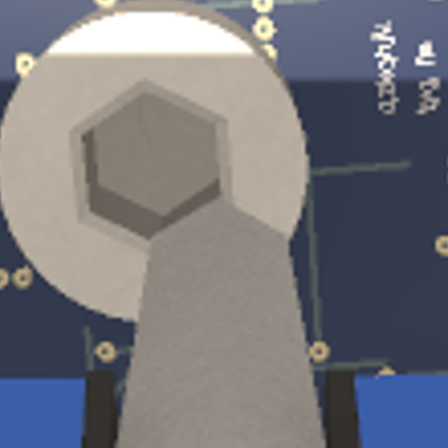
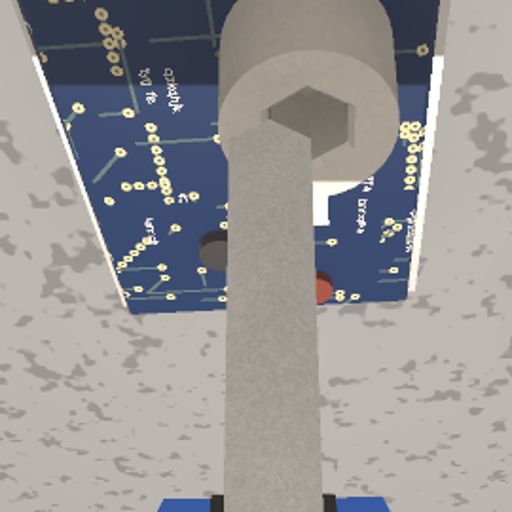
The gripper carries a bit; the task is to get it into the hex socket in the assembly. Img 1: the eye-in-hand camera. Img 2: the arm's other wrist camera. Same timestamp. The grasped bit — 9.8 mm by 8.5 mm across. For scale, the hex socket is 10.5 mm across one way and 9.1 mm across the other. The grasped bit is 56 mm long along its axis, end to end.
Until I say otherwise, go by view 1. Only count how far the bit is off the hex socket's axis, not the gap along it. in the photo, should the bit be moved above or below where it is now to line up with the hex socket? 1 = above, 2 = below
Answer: 1

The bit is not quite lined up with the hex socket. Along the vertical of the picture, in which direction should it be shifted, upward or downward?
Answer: Upward

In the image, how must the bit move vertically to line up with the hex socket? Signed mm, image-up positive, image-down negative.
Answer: +5.1 mm

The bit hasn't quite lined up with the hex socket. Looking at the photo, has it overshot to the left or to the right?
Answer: It has overshot to the right.

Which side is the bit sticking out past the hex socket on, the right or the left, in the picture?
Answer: right

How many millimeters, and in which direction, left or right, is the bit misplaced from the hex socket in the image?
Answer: 4.5 mm, right

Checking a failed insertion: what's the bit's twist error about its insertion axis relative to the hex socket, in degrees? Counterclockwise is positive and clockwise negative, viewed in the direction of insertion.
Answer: -4°

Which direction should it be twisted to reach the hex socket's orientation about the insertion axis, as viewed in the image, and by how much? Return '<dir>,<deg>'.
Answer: counterclockwise,4

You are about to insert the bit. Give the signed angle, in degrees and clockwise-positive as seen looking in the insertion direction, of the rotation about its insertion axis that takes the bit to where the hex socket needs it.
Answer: -4°
